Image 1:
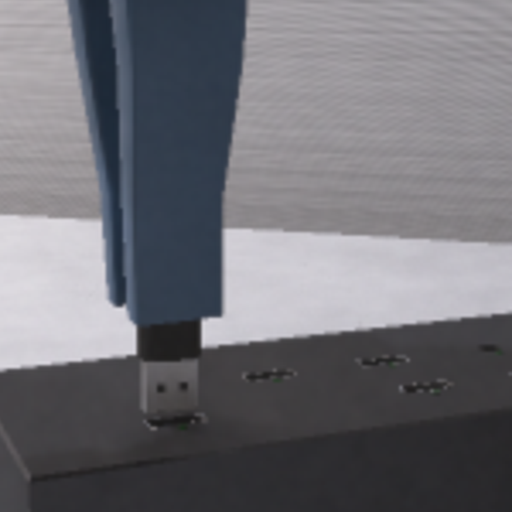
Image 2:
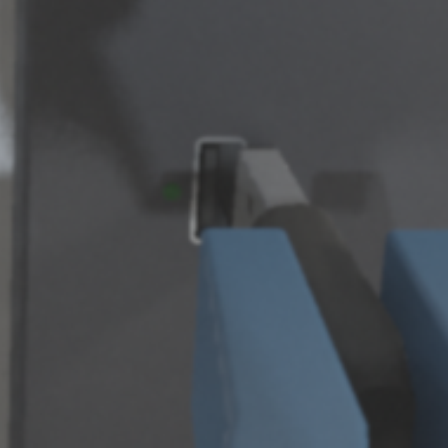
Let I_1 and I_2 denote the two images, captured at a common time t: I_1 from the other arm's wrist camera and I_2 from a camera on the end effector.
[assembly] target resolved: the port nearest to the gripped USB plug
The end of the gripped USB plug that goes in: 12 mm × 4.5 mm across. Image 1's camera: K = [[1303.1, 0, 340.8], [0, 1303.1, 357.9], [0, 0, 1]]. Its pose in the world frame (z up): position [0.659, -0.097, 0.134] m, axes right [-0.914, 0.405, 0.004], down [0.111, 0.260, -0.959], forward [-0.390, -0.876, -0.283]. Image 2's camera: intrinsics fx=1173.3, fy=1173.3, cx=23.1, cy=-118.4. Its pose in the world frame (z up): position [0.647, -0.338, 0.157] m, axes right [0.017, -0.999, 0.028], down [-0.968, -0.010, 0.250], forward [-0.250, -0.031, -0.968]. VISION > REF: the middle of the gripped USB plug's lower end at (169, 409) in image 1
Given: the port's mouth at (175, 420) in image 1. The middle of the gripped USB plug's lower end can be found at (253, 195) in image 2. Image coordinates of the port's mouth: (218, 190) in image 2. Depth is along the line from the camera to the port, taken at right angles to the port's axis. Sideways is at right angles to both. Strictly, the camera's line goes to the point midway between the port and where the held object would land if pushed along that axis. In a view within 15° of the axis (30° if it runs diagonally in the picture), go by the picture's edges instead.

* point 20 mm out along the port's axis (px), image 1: (173, 335)
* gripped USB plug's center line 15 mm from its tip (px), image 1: (169, 344)
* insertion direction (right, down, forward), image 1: [0.00, 0.96, 0.28]
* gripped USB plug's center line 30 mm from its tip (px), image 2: (349, 381)
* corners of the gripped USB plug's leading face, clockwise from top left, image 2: (238, 149), (277, 148), (269, 240), (230, 242)
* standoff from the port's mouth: 0.15 cm
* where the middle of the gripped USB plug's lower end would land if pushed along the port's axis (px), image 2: (250, 189)
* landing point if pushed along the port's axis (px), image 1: (170, 415)
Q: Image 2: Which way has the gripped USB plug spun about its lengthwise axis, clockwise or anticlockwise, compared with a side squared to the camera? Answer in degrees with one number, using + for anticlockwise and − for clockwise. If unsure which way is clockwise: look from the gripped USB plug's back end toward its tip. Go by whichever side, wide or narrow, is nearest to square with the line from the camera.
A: -28
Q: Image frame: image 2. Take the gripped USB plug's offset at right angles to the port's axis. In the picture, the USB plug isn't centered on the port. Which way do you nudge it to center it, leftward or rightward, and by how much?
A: Leftward, 3.5 mm
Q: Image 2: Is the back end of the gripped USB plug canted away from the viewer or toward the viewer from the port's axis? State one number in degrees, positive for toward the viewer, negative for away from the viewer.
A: -4
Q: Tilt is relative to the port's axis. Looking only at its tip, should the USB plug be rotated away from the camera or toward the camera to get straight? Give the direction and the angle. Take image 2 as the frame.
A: Away from the camera, 4°
